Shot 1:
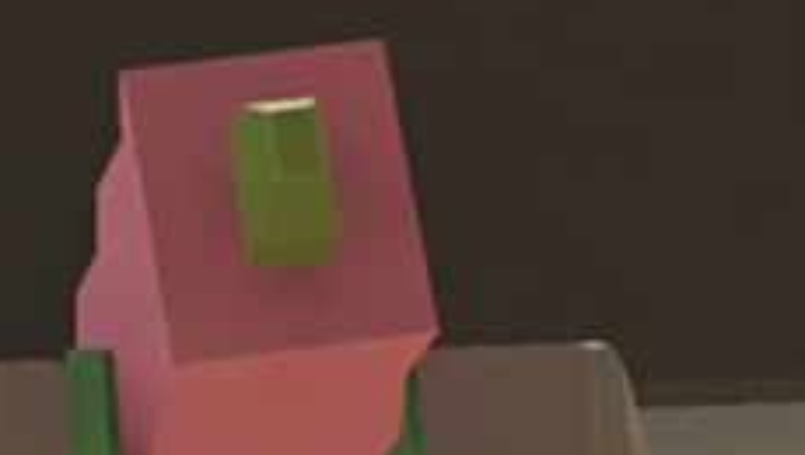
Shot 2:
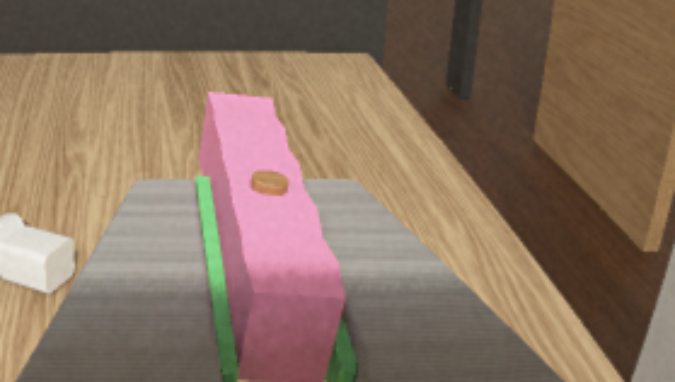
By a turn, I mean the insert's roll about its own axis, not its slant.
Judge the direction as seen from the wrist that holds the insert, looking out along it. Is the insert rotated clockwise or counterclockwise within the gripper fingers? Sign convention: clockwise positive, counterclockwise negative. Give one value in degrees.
6
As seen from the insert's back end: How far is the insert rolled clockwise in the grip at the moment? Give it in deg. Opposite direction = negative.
6
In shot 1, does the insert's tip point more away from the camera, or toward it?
Toward
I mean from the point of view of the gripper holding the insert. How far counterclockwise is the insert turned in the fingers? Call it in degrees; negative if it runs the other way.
-6
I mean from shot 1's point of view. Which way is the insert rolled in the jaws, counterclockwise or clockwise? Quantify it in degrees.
Counterclockwise, 6°
